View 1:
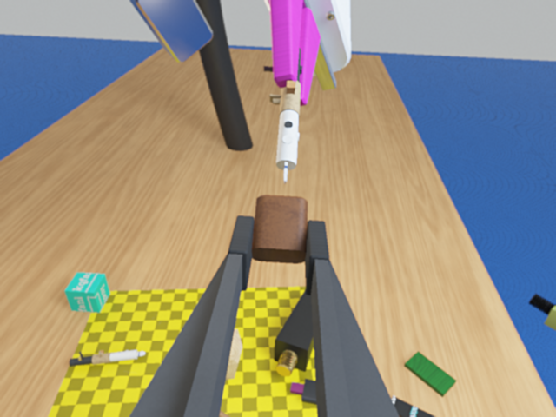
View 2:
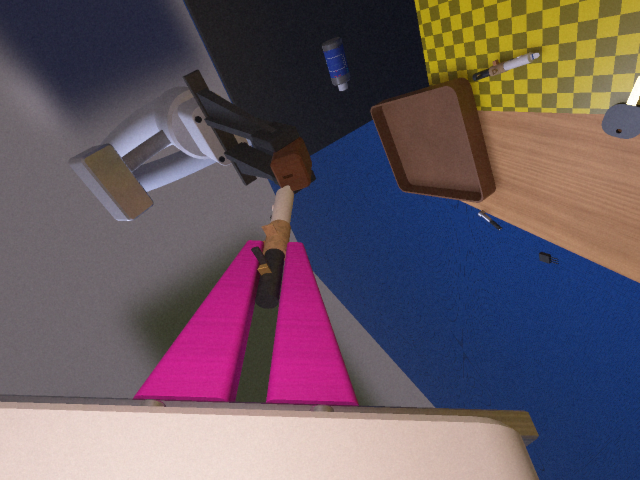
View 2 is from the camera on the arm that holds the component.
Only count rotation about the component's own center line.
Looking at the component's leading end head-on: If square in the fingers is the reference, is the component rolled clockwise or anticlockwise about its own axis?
Clockwise

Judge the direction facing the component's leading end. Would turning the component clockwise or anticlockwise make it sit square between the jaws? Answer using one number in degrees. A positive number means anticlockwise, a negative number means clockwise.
22

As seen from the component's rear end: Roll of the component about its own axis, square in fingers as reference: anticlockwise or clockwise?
Anticlockwise
